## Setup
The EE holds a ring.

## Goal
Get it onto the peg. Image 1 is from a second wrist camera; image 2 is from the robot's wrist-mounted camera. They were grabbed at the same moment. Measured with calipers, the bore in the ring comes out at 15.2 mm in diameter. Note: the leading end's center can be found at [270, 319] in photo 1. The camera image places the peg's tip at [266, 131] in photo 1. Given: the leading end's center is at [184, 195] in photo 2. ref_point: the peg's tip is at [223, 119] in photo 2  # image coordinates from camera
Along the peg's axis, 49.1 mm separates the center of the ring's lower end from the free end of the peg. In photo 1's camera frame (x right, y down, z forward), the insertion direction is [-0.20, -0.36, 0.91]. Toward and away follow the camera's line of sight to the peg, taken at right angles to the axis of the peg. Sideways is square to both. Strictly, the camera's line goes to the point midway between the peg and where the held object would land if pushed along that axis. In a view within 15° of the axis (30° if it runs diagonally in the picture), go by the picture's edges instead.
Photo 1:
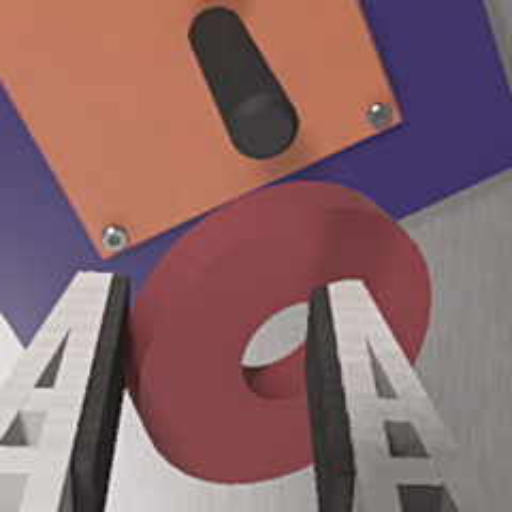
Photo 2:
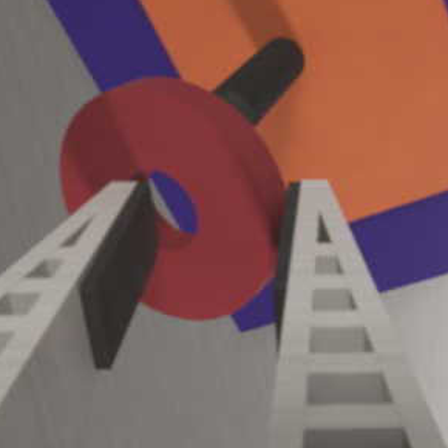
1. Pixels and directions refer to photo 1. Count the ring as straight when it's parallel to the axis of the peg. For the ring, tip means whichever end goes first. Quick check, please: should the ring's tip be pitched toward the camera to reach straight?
No
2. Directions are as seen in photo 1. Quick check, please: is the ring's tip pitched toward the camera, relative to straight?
Yes
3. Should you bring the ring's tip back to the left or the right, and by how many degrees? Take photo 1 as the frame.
The right, 12°
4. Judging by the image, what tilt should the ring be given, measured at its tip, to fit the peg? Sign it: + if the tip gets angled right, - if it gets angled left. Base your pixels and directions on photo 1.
12°
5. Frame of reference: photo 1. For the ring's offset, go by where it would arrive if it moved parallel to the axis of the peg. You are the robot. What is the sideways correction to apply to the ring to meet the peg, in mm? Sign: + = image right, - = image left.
+11.2 mm
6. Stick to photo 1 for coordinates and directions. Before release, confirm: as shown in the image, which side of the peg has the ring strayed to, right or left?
Left
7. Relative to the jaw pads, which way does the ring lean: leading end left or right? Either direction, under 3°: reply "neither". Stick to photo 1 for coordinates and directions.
Left
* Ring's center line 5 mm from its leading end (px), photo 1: [287, 341]
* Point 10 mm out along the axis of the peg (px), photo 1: [279, 156]
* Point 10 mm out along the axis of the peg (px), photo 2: [208, 134]
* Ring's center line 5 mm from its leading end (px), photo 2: [167, 206]
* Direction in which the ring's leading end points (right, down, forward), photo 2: [0.39, -0.41, 0.83]
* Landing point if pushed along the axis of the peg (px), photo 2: [264, 105]
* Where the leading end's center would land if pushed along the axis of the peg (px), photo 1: [210, 154]
